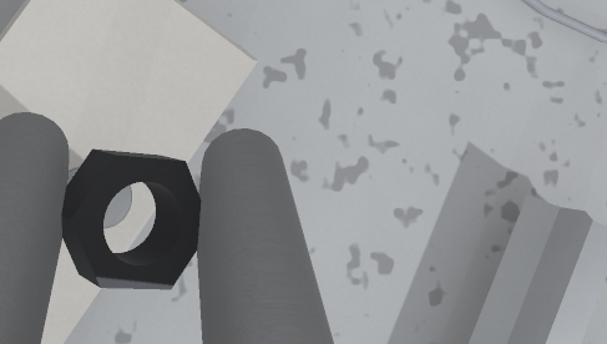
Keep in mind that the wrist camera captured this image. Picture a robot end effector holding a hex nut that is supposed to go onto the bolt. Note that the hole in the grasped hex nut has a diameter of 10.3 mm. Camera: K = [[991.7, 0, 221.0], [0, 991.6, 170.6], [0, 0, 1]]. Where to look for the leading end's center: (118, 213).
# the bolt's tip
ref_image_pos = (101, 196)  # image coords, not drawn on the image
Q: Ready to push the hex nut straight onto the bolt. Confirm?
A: No. Tilt the hex nut's tail end 13.8° to the left and 6.3° toward the top of the picture, pivoting on its leading end. Shift the hex nut 1.7 mm toward the top of the picture. Then guide it straight on.
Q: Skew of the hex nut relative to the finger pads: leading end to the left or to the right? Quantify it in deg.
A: Left, 21.9°
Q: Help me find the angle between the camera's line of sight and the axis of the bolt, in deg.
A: 6.0°
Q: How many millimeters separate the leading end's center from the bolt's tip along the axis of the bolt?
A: Can't tell exactly when looking along the axis: about 19 to 35 mm. A side view would settle it.
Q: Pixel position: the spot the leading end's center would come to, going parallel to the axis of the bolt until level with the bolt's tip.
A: (100, 208)
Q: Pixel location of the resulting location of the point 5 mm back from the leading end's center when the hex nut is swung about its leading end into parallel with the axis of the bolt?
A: (123, 215)
